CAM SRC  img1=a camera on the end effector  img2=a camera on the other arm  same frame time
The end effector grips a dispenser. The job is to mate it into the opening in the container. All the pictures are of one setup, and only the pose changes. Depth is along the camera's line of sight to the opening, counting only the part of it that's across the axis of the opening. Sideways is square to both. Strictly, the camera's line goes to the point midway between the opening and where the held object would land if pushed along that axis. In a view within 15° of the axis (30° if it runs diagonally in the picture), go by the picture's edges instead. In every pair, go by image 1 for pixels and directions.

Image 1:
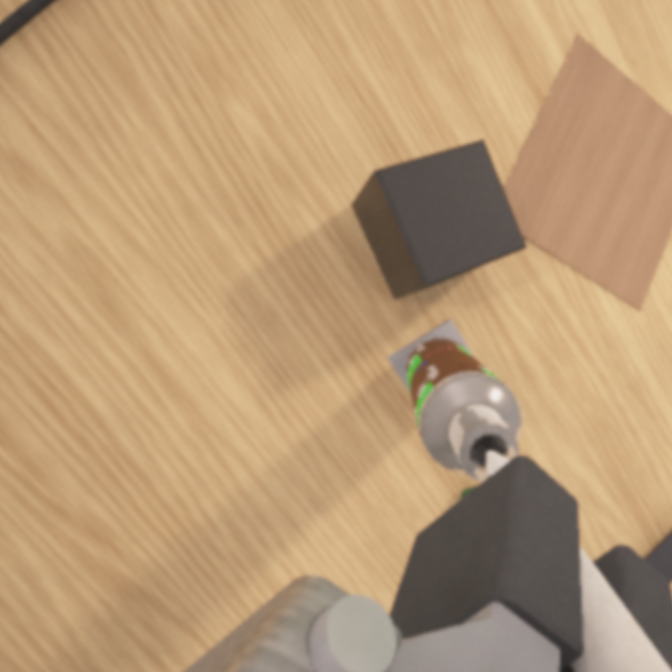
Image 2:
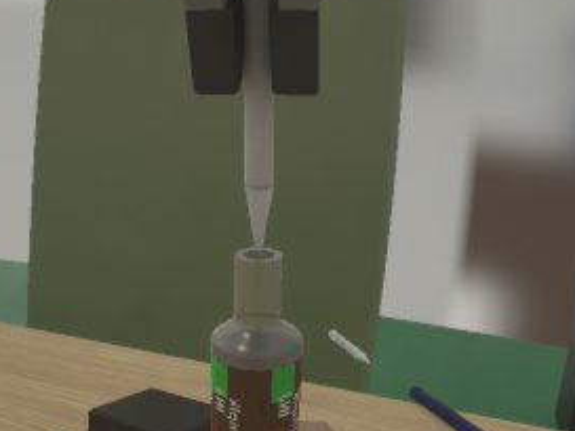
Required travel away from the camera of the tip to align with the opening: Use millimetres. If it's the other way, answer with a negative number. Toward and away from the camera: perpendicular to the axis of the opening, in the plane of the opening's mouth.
0
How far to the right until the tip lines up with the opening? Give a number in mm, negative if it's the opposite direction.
0
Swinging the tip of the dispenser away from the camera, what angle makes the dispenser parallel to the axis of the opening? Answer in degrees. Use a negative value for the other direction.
0
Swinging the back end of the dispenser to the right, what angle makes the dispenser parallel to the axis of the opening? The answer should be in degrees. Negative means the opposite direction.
0
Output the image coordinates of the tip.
[490, 454]

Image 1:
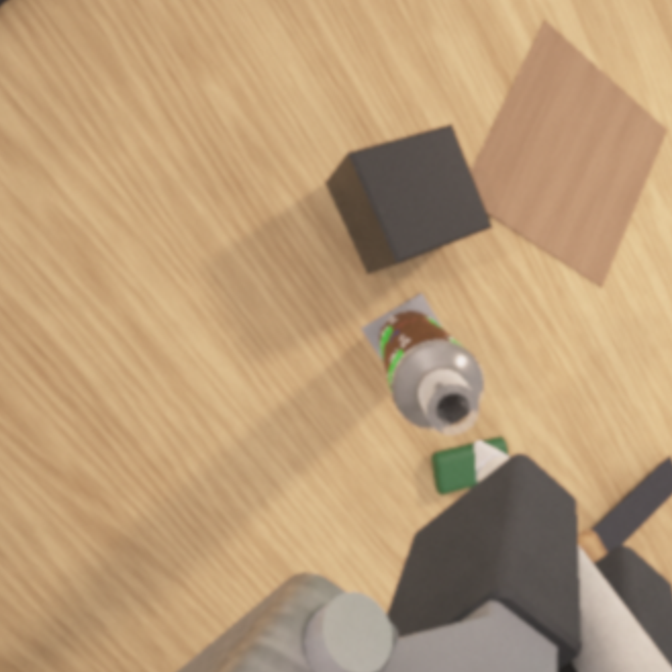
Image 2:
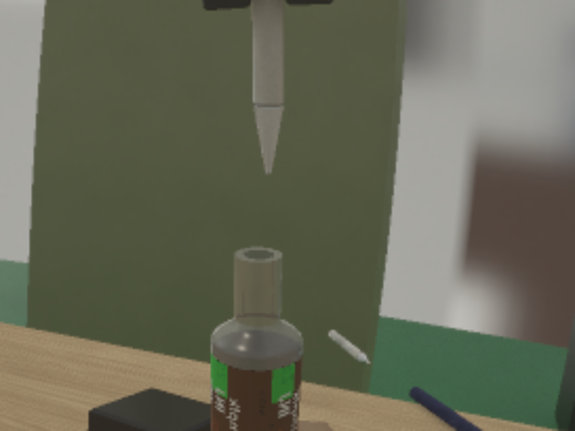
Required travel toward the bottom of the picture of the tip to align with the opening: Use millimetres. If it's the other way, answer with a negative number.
-2
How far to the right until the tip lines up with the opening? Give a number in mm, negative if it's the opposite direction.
-2
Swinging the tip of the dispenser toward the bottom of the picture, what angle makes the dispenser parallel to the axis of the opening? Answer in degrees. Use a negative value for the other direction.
0
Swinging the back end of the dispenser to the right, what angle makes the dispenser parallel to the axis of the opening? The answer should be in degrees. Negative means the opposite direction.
0
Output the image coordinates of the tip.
[478, 444]

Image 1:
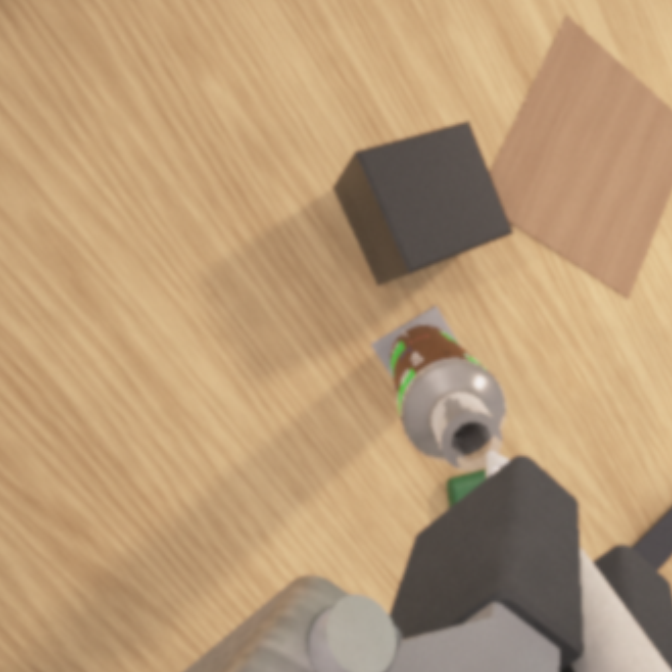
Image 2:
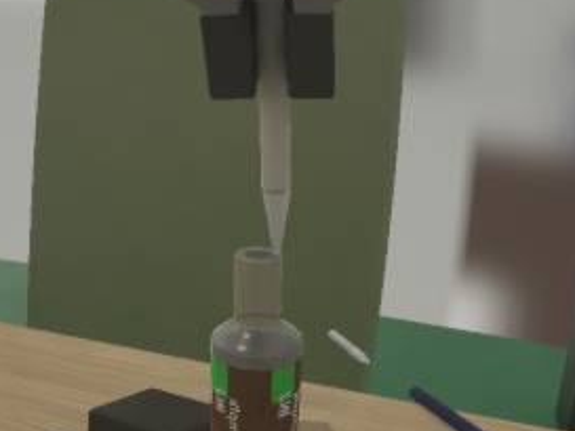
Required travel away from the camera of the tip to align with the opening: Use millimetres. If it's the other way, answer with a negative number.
-4
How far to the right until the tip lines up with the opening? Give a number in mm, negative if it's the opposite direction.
-2
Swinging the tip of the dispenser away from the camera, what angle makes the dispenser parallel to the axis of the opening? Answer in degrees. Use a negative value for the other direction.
-2
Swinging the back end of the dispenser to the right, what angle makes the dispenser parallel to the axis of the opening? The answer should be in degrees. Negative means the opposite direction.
0
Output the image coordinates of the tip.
[490, 454]

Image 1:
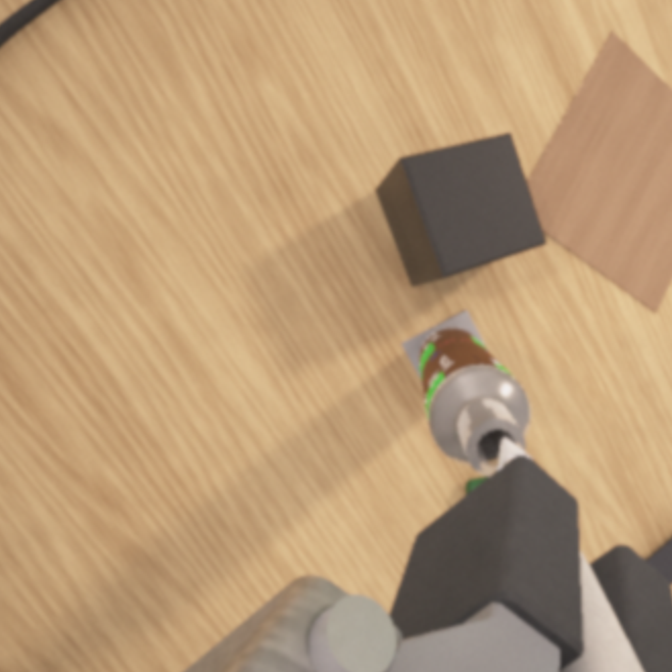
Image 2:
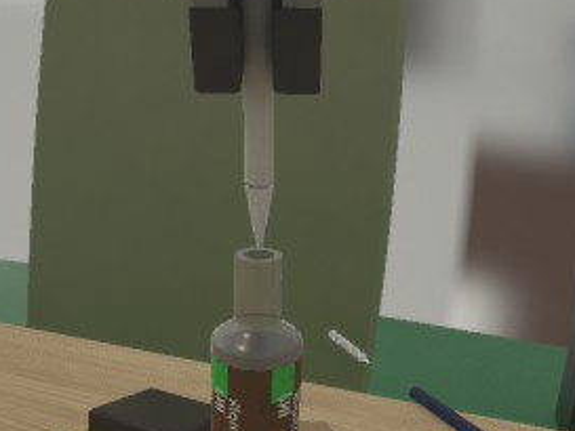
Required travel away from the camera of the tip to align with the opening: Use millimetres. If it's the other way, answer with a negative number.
1
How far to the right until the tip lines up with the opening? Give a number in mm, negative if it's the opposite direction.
-2
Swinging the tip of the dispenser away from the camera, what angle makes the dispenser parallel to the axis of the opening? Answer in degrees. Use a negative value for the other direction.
1
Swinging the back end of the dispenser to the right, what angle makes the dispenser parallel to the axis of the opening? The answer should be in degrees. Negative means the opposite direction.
3
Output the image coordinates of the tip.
[504, 441]

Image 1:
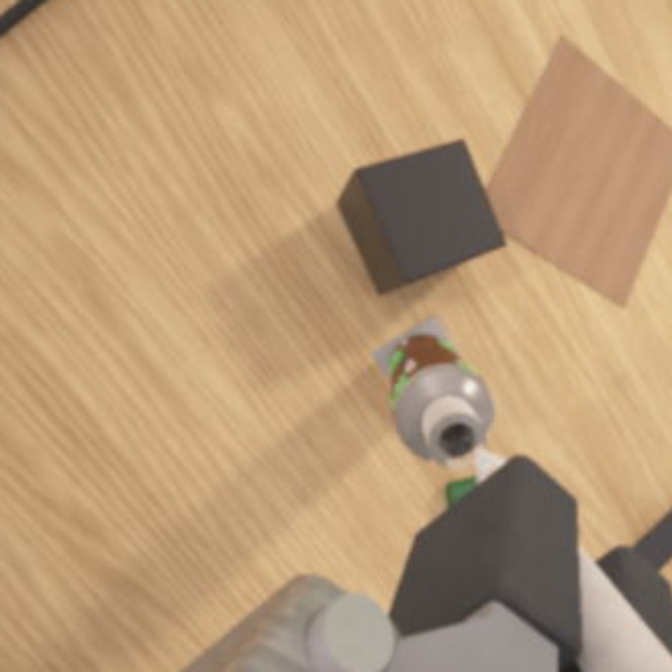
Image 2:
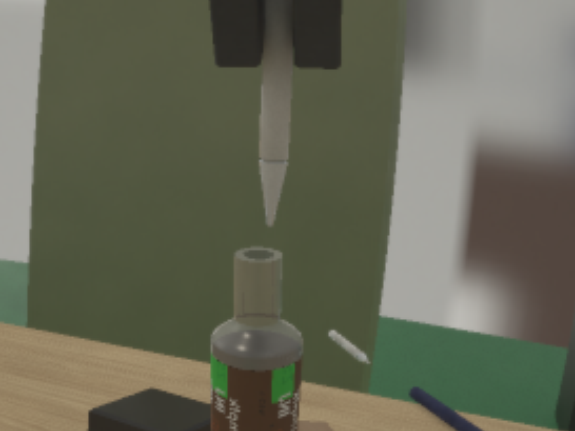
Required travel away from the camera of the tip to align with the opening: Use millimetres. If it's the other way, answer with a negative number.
-2
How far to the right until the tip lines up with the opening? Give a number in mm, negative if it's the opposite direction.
-3
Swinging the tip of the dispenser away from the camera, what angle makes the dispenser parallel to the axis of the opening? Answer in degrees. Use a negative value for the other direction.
2
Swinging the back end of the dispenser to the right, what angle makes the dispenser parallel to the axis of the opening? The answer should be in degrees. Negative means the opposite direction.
-2
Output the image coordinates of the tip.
[478, 452]

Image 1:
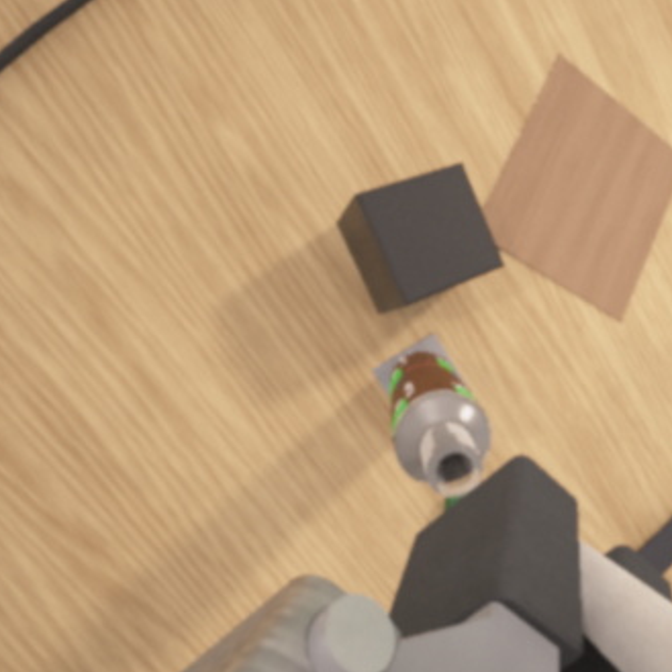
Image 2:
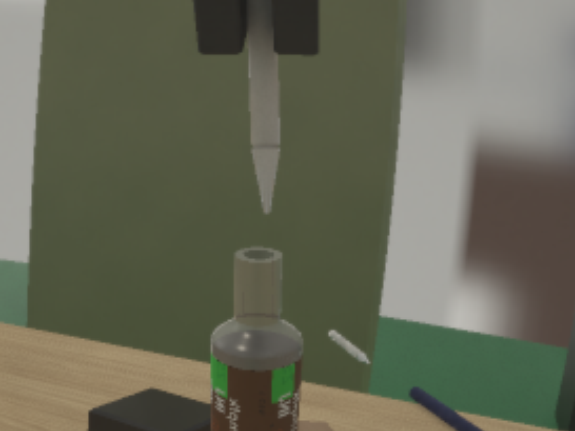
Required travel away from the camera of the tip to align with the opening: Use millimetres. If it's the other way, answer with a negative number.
-1
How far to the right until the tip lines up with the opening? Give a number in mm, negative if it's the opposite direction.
-2
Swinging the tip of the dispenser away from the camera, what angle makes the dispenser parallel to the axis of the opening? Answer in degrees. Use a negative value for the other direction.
-6
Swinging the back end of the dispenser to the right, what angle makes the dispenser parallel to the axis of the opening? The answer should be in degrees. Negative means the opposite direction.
-7
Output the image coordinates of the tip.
[472, 488]
